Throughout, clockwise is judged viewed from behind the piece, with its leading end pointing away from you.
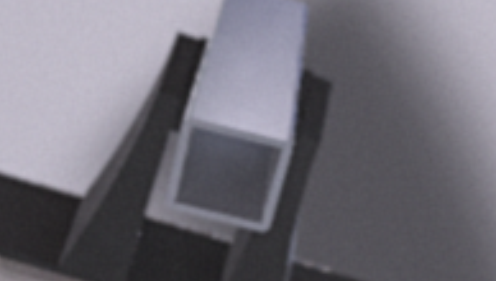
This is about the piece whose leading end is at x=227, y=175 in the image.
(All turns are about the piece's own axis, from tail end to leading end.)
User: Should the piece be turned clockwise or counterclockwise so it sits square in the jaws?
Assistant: Counterclockwise
